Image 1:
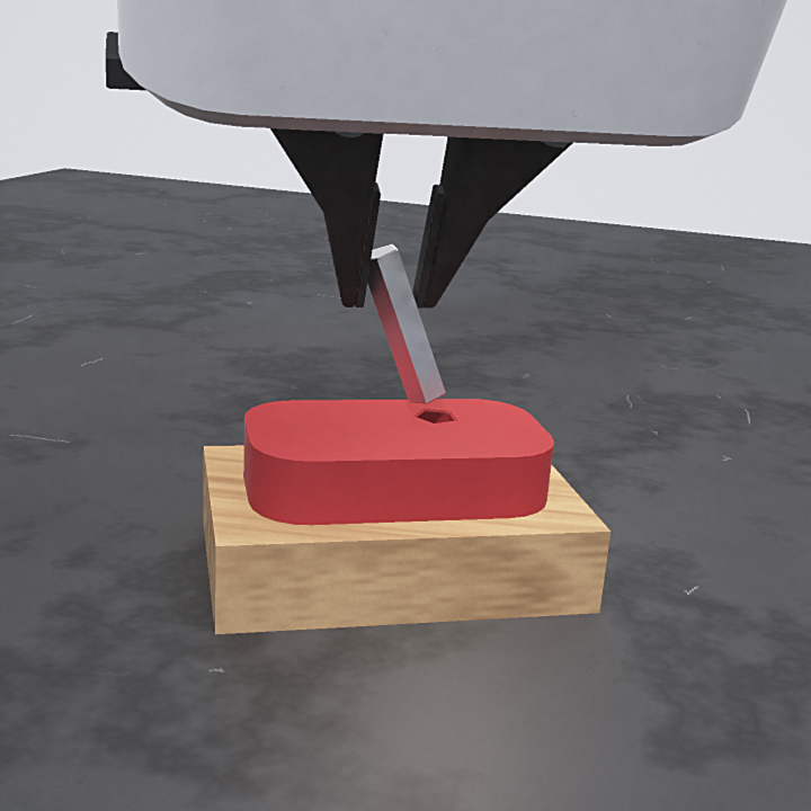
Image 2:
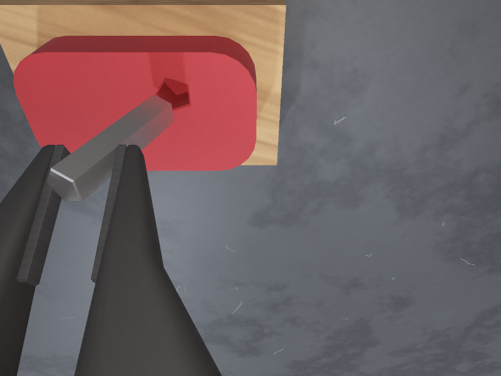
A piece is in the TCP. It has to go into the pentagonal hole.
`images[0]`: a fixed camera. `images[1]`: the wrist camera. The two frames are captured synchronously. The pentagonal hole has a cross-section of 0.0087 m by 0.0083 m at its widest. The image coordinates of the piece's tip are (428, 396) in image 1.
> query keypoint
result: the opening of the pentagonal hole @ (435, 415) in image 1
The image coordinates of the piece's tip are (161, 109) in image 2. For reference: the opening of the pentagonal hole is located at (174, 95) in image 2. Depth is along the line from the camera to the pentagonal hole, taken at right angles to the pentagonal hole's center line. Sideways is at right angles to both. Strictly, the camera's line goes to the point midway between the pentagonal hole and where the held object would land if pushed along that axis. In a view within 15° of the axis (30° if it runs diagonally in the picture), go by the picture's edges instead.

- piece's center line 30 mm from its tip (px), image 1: (384, 266)
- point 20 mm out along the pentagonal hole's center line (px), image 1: (442, 326)
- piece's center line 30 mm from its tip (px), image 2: (75, 178)
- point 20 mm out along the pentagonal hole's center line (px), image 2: (158, 135)
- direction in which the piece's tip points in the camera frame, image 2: [0.38, -0.59, 0.71]
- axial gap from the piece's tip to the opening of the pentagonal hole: 5.1 mm
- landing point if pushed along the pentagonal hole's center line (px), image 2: (165, 100)
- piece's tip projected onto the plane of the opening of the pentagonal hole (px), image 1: (426, 418)
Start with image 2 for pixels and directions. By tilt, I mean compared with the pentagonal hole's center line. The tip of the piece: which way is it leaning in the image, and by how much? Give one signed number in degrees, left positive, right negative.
-19.3°
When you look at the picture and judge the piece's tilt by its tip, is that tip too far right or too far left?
The tip is too far right.
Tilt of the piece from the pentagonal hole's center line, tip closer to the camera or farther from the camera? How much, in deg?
closer, 11.0°
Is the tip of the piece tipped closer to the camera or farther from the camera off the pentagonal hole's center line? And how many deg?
closer, 11.0°
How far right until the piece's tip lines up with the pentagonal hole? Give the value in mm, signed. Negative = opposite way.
1.4
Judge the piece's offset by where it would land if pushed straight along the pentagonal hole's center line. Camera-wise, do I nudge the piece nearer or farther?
nearer
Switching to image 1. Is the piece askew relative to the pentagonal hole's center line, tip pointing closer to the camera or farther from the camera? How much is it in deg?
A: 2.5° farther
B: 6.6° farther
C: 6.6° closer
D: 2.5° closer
B
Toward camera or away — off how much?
2.2 mm toward the camera.
